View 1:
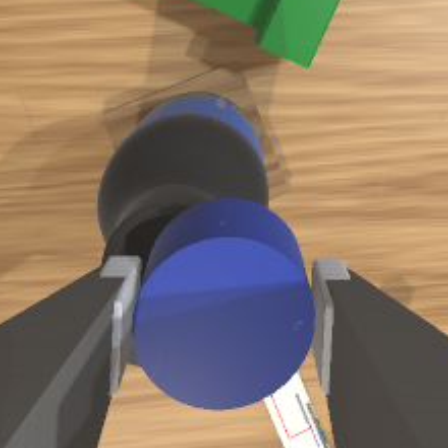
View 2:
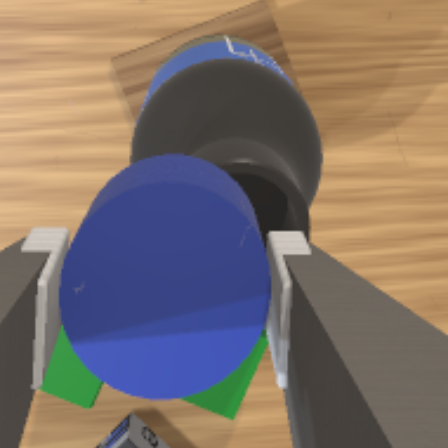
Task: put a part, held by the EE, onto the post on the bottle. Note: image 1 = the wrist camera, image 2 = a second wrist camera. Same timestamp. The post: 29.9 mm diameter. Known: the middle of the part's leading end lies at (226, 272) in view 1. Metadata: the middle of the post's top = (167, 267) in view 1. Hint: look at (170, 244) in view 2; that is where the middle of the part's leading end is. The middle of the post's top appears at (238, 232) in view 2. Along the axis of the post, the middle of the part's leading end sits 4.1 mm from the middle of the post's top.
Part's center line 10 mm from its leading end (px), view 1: (225, 297)
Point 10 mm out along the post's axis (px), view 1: (161, 289)
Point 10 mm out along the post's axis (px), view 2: (242, 256)
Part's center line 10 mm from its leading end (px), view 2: (168, 266)
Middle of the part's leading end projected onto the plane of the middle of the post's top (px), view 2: (171, 235)
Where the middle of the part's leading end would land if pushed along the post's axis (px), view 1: (226, 264)

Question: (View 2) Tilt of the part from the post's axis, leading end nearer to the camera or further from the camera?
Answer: Further

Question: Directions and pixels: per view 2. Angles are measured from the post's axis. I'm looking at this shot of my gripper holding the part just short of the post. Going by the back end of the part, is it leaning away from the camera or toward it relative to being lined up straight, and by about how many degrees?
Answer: Toward the camera, 4°
